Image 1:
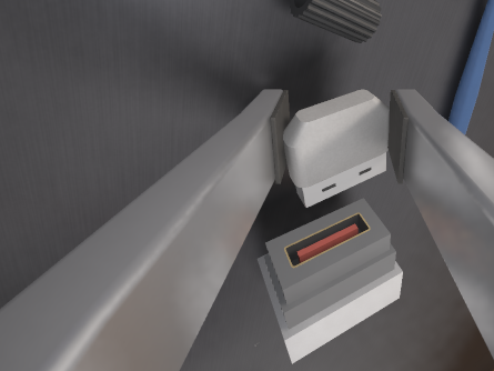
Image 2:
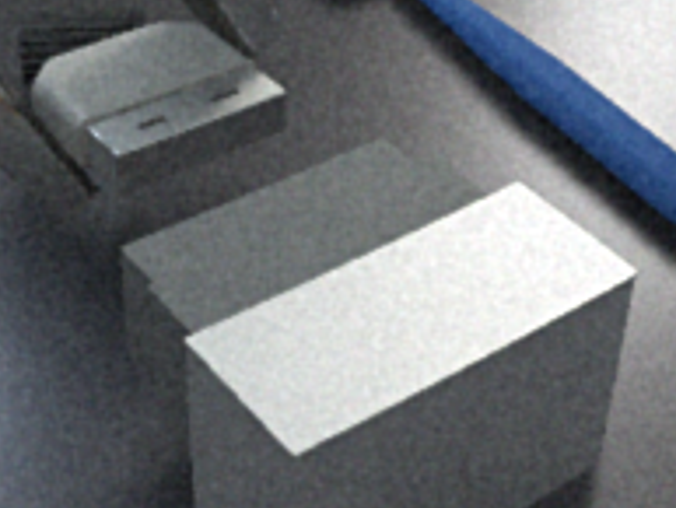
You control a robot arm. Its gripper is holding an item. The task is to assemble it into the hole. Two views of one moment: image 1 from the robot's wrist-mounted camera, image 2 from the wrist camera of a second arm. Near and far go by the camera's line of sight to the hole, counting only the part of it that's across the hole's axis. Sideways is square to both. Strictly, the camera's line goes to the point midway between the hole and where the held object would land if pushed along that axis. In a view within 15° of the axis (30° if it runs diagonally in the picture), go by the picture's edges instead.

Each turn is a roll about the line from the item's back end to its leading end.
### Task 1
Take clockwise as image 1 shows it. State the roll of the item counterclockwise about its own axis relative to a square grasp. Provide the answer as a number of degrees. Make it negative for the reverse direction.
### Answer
+28.8
